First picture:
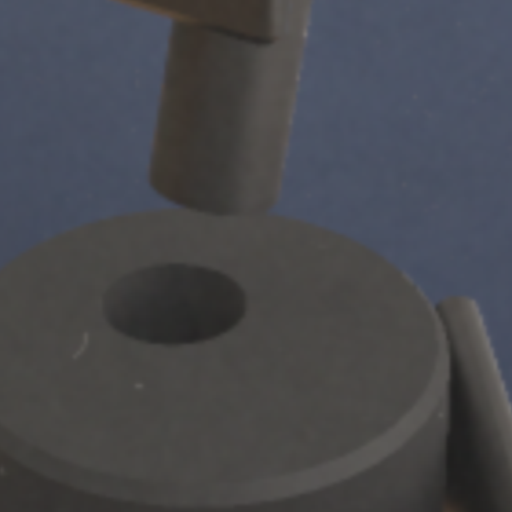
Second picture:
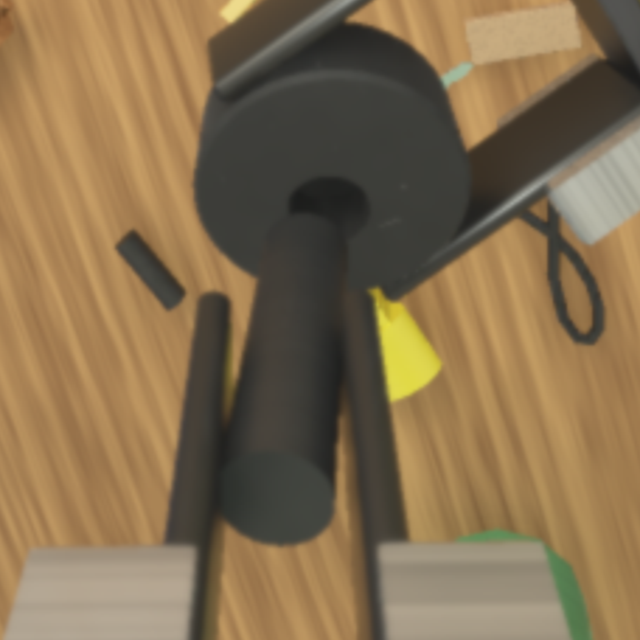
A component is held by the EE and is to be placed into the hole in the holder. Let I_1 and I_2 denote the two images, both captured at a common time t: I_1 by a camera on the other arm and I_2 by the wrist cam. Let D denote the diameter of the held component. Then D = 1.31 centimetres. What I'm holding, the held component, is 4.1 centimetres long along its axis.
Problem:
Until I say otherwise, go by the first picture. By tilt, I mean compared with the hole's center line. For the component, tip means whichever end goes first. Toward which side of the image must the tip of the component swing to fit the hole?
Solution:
Right

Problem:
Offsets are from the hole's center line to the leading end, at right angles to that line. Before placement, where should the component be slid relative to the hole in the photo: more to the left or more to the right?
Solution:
It should be slid more to the left.

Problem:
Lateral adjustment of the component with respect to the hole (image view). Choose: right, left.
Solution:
Left

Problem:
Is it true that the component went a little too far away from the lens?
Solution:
Yes

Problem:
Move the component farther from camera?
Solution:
No

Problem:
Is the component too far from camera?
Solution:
Yes
